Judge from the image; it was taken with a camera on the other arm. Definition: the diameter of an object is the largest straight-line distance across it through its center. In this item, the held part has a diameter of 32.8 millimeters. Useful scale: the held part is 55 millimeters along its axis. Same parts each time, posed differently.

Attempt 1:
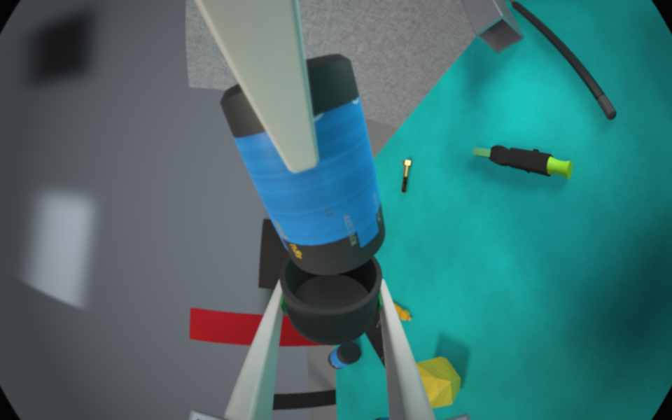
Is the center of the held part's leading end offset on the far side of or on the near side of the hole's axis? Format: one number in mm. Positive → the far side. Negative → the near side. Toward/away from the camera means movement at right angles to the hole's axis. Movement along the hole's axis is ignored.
0.8

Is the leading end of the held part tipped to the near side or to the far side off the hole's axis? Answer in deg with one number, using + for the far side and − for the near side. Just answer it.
2.6
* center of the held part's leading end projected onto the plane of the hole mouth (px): (337, 269)

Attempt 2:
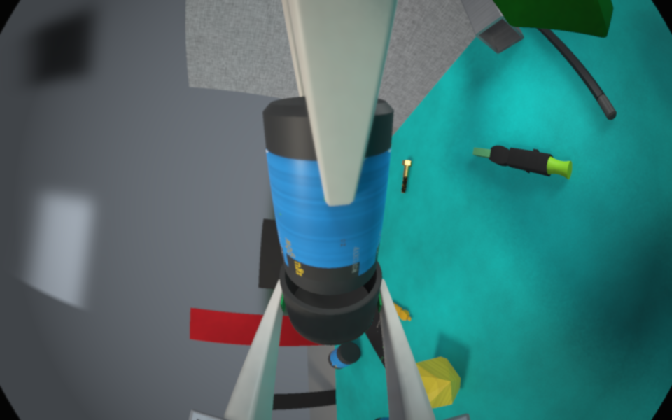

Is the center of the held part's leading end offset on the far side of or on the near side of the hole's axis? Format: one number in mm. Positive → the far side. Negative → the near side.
0.0

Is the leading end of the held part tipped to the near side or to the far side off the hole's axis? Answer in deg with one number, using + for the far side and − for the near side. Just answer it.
0.0
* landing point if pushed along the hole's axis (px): (330, 271)

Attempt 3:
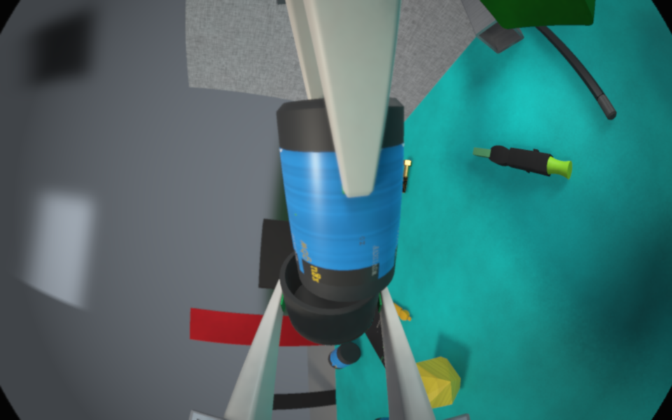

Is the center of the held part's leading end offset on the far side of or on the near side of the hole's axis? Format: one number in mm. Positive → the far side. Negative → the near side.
-4.3

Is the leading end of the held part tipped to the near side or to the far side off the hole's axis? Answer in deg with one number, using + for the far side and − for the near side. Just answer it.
-6.4
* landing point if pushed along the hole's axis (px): (346, 279)

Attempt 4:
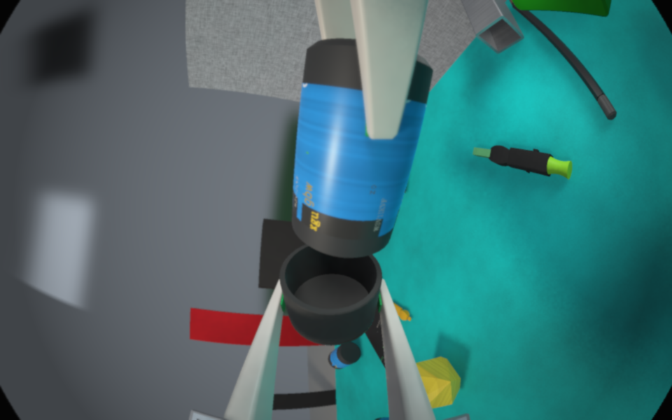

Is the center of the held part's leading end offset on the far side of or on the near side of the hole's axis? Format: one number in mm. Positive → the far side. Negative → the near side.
2.3

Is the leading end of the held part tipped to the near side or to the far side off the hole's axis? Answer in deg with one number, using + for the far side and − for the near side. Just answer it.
-1.5
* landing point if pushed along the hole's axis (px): (340, 266)

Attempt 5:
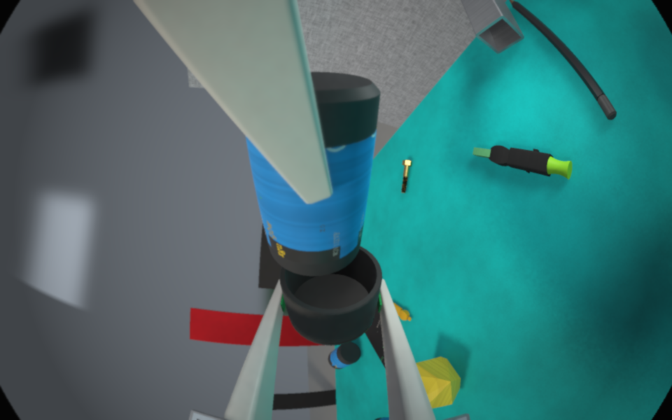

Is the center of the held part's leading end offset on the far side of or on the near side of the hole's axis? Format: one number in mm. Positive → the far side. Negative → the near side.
5.3

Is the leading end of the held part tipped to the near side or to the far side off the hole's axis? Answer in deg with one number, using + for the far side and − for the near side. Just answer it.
8.6
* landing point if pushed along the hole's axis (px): (316, 261)

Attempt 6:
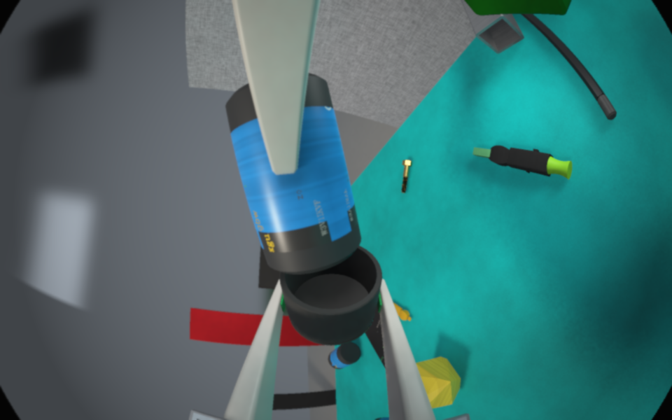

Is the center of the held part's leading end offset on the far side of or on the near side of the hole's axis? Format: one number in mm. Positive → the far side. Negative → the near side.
-0.9

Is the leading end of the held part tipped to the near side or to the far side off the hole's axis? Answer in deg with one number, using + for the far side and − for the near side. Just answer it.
-18.8
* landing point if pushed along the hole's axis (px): (316, 273)

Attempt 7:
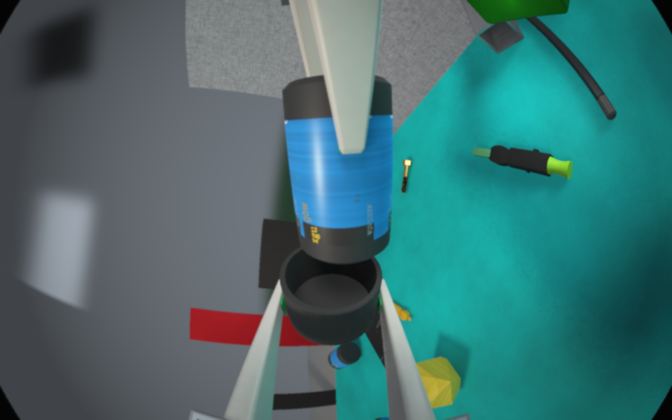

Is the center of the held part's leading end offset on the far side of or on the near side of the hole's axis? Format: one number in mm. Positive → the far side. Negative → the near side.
6.4

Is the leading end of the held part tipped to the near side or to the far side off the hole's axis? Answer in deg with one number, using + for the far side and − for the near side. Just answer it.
-7.7
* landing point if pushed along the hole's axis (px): (344, 259)

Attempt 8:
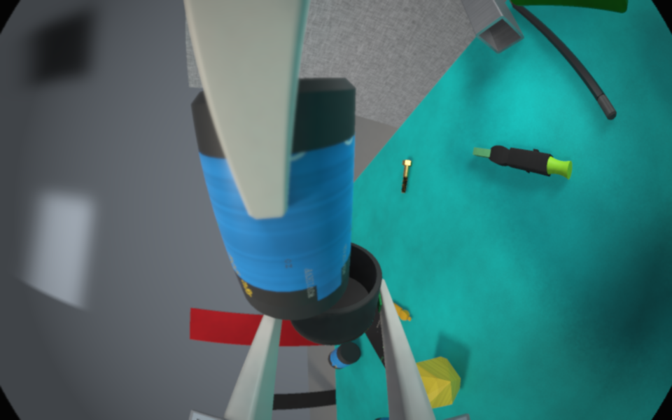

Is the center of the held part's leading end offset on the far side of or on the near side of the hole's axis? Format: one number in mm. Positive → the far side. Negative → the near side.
-11.3

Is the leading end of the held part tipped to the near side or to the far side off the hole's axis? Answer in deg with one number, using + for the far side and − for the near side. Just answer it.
0.0
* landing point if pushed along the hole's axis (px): (298, 297)
